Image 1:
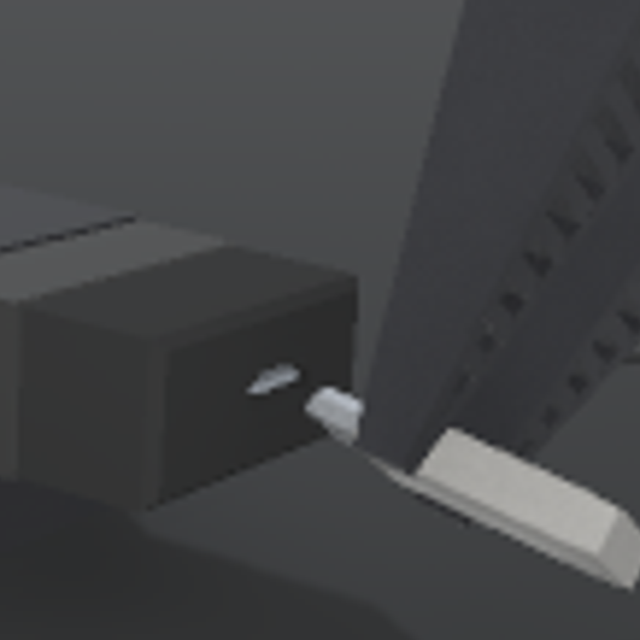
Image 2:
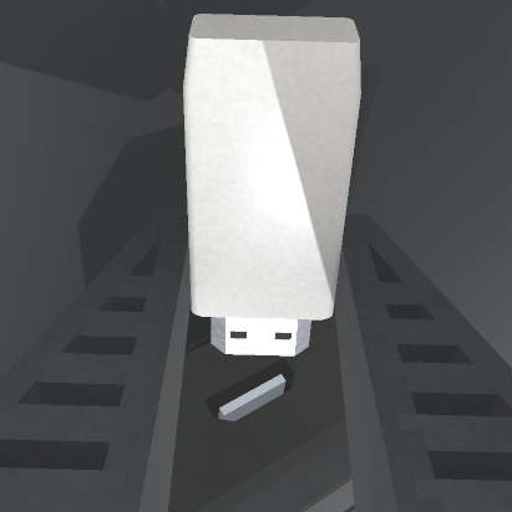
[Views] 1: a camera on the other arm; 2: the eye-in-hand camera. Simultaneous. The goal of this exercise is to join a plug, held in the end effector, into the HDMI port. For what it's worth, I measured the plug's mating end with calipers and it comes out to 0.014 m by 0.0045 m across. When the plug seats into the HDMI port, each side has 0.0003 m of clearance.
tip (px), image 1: (331,412)
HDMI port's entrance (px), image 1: (280,383)
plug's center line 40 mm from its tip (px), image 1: (572,525)
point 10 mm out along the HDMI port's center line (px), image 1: (339,398)
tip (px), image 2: (259,343)
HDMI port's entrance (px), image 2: (253,391)
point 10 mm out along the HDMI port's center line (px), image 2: (260,355)
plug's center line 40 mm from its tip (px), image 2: (270,98)
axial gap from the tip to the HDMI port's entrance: 9.6 mm
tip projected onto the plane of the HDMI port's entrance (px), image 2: (254,378)
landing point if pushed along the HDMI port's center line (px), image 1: (274,397)

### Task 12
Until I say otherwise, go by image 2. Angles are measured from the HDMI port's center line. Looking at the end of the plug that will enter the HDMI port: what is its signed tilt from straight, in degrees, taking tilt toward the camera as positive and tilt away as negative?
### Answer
8°

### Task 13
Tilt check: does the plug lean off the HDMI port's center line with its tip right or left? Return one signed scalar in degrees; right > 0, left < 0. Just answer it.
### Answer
+5

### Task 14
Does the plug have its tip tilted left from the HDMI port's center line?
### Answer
no

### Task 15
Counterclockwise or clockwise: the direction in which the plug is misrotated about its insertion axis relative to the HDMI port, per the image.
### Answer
clockwise

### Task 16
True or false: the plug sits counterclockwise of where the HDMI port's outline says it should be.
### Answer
False.

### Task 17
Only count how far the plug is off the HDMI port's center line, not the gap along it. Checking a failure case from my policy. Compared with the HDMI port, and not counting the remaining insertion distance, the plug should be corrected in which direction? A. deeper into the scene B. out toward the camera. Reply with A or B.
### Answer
B

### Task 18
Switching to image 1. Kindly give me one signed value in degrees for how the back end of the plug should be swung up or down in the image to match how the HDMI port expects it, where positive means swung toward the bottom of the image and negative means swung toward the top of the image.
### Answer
-9°
